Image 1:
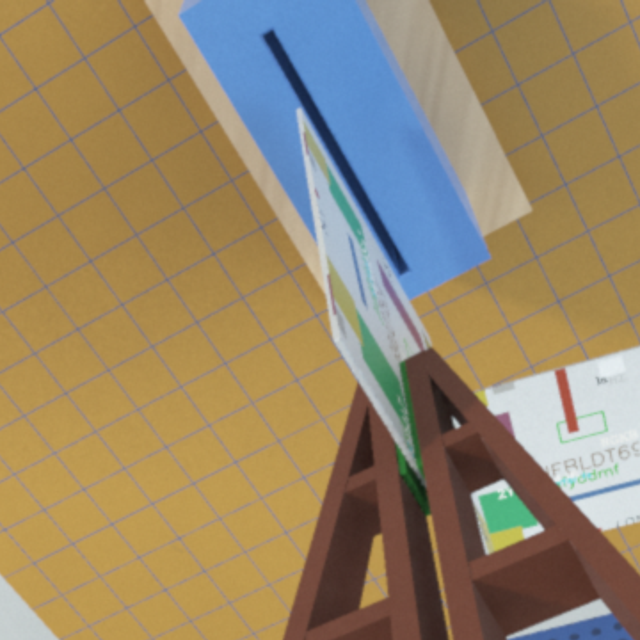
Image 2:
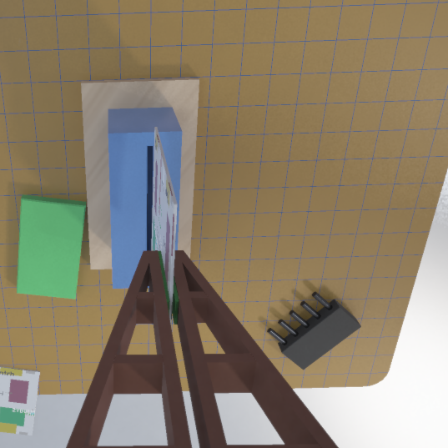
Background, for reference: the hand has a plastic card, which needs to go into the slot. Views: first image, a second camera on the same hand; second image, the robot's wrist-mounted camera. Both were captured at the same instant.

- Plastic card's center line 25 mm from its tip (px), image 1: [381, 287]
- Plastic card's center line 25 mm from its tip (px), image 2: [157, 218]
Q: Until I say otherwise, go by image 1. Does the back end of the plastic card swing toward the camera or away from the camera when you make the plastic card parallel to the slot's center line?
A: Toward
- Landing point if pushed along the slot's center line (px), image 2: [152, 185]
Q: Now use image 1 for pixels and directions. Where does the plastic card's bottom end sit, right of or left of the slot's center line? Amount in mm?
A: 3.2 mm right
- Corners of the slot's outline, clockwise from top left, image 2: [147, 146], [153, 146], [151, 266], [146, 267]
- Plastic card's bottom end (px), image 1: [366, 229]
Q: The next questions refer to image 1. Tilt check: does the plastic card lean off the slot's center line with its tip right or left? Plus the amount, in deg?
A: 2° left
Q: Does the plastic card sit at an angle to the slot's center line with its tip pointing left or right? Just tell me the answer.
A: Left
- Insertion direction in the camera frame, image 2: [0.00, -0.51, 0.86]
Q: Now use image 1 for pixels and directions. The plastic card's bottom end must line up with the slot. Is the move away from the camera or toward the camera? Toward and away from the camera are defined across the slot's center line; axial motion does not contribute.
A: Toward
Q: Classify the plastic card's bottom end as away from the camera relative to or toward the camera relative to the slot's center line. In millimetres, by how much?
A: 10.6 mm away
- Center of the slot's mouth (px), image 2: [149, 210]
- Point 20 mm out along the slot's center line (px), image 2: [153, 230]
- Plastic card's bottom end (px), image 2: [153, 195]
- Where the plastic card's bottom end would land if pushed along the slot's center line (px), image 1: [363, 209]
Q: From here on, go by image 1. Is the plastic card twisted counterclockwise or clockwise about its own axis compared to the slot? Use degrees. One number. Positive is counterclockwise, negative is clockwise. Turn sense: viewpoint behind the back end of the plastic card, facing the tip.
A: -1
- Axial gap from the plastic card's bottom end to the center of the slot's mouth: 10.9 mm
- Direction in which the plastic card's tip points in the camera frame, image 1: [-0.05, -0.55, 0.84]
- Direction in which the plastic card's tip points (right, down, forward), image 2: [0.02, -0.46, 0.89]
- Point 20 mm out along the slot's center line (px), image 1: [344, 195]
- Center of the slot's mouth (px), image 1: [340, 160]
